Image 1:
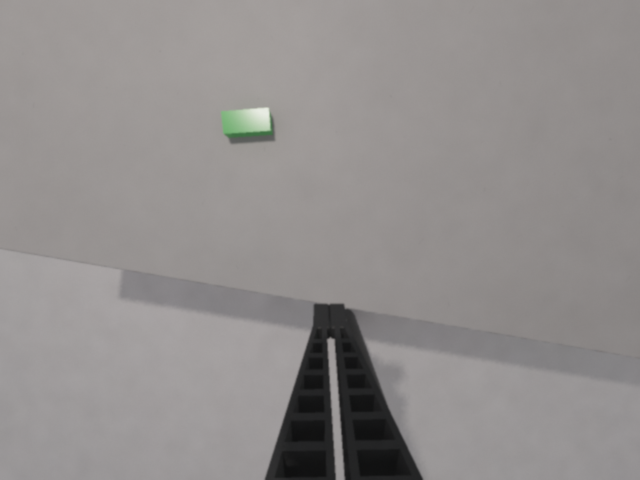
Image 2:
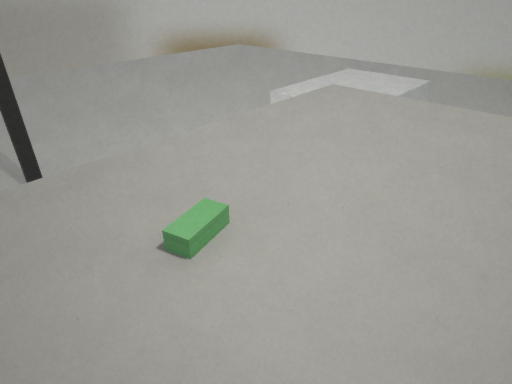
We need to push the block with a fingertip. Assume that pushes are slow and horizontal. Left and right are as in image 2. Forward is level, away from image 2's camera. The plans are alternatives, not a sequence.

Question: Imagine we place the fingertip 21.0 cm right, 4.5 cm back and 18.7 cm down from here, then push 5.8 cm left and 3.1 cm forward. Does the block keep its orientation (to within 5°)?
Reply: No.

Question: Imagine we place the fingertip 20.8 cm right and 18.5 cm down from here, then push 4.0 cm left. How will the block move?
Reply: It slides, and turns counterclockwise by about 30° (seen from above).

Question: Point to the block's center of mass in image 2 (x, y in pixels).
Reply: [198, 226]

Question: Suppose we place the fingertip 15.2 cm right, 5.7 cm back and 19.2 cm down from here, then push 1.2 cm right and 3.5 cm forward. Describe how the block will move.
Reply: It slides along with almost no turn.

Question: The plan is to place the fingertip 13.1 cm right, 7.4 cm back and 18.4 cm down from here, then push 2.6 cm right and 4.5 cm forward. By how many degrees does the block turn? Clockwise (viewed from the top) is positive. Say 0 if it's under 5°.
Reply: 0

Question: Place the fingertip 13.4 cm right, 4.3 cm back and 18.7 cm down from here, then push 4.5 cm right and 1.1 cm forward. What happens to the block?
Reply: It slides, and turns counterclockwise by about 35° (seen from above).

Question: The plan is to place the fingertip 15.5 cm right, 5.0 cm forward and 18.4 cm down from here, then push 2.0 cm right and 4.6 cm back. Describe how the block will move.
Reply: It slides, and turns clockwise by about 25° (seen from above).

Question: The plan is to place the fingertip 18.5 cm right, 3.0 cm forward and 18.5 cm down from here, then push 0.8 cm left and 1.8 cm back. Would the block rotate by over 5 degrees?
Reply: No

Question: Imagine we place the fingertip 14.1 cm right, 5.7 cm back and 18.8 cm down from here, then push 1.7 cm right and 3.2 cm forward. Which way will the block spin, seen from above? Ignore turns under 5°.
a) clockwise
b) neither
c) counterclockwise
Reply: b

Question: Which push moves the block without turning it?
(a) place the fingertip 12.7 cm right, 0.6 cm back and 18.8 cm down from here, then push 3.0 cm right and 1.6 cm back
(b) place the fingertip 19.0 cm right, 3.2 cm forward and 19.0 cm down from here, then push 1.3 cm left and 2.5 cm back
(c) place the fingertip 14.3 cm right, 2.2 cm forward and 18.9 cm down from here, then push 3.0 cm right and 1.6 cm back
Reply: (b)

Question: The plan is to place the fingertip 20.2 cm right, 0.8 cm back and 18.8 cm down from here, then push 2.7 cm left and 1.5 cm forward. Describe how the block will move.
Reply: It slides, and turns counterclockwise by about 35° (seen from above).

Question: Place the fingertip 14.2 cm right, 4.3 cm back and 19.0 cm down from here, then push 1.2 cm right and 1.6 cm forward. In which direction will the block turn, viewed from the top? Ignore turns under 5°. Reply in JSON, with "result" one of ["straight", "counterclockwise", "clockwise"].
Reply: {"result": "straight"}

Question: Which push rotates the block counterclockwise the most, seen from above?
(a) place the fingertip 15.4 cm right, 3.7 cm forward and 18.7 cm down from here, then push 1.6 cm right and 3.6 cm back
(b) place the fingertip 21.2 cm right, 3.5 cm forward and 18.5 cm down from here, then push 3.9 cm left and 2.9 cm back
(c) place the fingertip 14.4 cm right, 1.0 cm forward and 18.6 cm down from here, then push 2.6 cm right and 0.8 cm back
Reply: (b)
